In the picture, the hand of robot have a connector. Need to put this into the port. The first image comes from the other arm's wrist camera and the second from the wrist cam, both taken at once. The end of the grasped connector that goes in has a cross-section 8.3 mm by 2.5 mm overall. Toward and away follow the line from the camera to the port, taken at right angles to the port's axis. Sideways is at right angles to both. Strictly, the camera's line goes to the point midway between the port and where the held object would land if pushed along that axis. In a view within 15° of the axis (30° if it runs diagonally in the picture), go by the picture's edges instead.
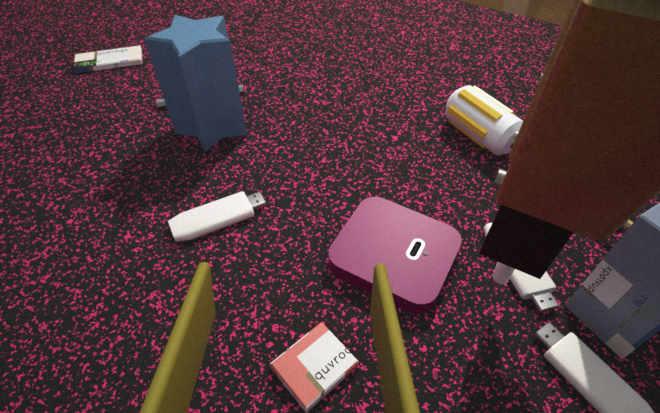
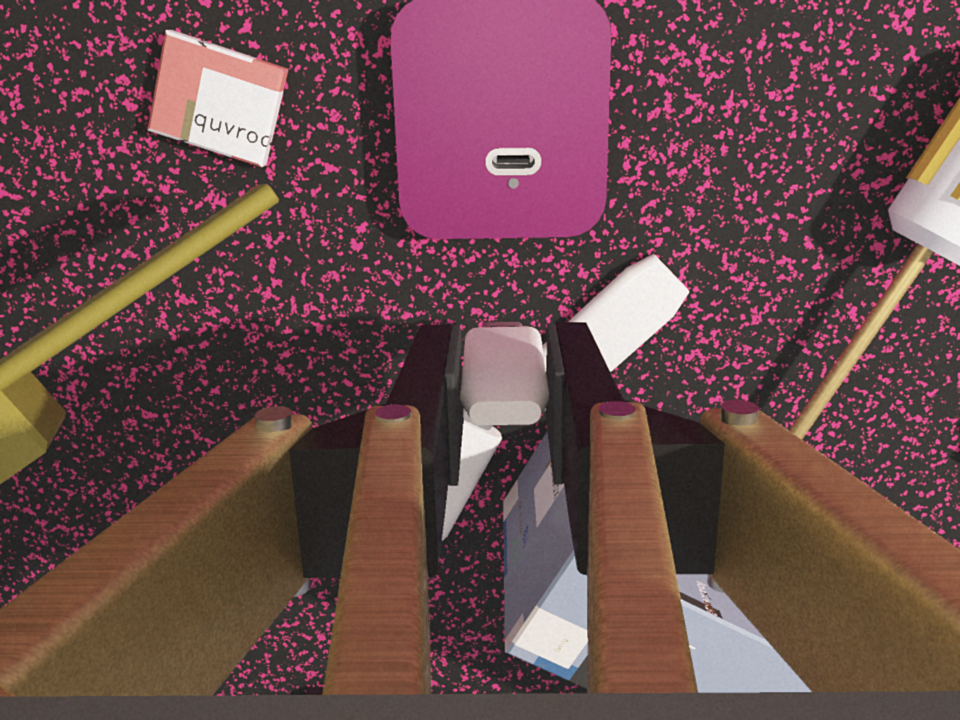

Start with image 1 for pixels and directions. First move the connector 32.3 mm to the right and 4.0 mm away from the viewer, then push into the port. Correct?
No. That move goes the wrong way. Move the connector 32.3 mm to the left and 4.0 mm away from the viewer. Then slide it straight in.
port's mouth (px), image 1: (415, 248)
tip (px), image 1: (497, 278)
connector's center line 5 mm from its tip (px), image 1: (501, 271)
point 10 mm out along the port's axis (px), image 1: (419, 233)
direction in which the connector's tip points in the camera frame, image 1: [-0.01, 0.66, 0.75]
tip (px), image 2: (502, 327)
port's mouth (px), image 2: (513, 161)
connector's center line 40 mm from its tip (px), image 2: (505, 407)
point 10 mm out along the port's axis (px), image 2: (514, 169)
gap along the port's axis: 6.8 mm
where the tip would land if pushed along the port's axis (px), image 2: (502, 317)
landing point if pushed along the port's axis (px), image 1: (492, 288)

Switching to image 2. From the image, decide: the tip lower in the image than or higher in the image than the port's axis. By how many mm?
lower, 32.5 mm

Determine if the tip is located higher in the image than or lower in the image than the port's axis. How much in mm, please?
lower, 32.5 mm
